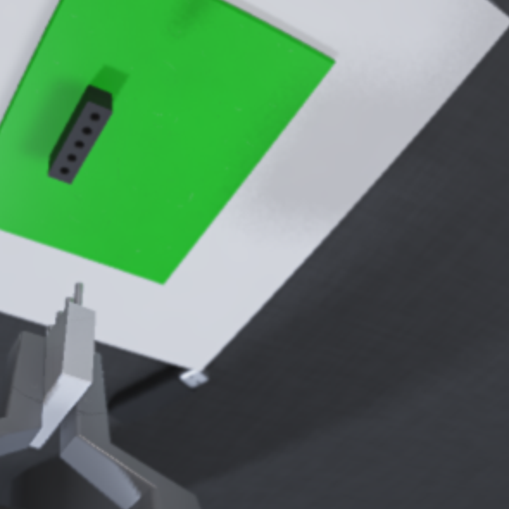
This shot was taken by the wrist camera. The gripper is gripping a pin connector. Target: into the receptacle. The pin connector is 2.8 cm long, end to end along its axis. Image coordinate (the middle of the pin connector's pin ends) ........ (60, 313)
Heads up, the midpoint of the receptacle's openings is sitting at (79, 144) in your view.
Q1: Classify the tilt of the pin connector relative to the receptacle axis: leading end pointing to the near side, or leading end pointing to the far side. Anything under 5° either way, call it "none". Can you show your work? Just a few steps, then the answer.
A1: If it were straight, the pin connector would be seen about 48° from end-on
It's seen about 47° from end-on
Its rear end leans 48 - 47 = 1° to the near side, so its leading end points to the far side
Answer: none

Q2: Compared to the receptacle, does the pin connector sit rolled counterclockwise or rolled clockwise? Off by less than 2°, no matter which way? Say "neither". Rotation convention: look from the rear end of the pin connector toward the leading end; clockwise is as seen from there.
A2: neither

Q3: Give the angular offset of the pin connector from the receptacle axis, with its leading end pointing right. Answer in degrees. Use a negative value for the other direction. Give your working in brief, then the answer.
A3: Leading end at (60, 313)
20 mm back along its center line: (53, 384)
If it were straight, that would be at (57, 386)
The difference has a component of 4.4 px left
At about 4.84 px/mm, that's 4.4 / 4.84 = 0.9 mm
Its rear end leans asin(0.9 / 20) = 3° that way, so its leading end points right
Answer: 3

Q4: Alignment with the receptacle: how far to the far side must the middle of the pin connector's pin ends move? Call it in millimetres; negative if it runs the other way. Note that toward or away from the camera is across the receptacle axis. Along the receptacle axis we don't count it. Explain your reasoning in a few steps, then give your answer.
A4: Leading end at (60, 313), receptacle at (79, 144)
Gap along the axis ≈ 57.9 mm
Pushed straight in, it lands at (67, 160)
Its miss has a component of 16.0 px to the far side
Scale that way ≈ 2.89 px/mm
Offset = 16.0 / 2.89 = 5.5 mm
Answer: -5.5

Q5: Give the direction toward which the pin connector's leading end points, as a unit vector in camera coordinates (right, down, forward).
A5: [0.04, -0.73, 0.68]

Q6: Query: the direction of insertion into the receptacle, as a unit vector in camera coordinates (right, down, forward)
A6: [-0.01, -0.75, 0.66]
